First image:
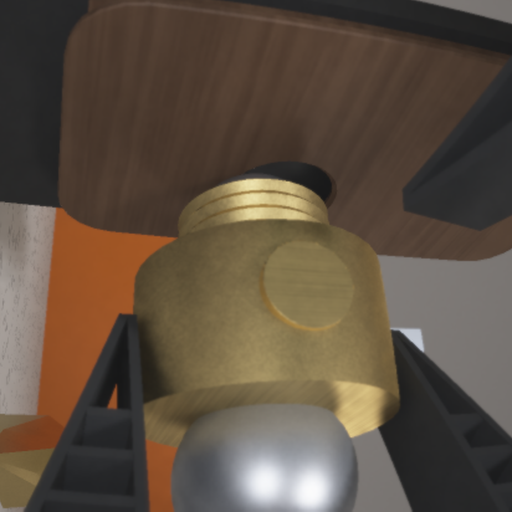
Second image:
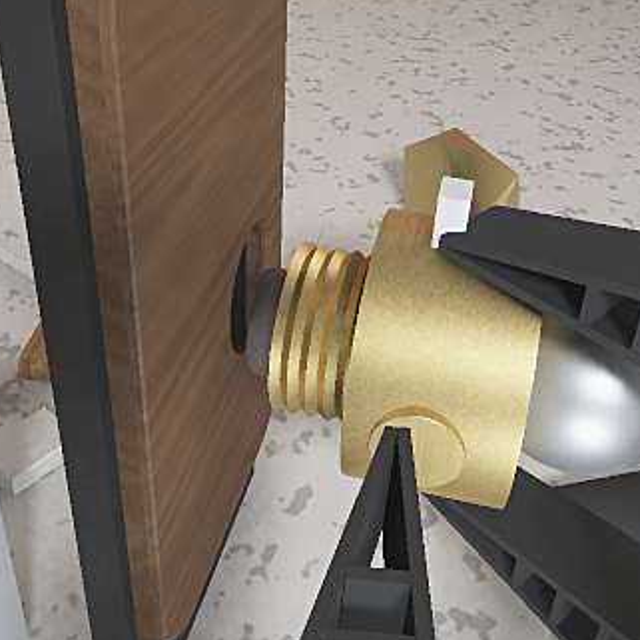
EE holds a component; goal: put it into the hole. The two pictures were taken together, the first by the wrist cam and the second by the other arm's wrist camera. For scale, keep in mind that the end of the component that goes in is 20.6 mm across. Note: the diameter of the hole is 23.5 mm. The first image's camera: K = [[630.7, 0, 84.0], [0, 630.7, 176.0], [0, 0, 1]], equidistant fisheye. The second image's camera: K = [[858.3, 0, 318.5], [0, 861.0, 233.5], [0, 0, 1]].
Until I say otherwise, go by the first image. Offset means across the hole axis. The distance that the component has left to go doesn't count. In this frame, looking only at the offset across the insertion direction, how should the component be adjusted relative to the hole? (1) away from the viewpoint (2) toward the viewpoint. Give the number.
1

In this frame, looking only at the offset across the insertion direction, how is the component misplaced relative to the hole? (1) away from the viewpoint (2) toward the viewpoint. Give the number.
2

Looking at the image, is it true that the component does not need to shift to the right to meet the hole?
No

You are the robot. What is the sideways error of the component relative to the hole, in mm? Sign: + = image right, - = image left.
-6.6 mm

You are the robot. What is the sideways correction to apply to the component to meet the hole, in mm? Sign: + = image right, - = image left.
+6.6 mm
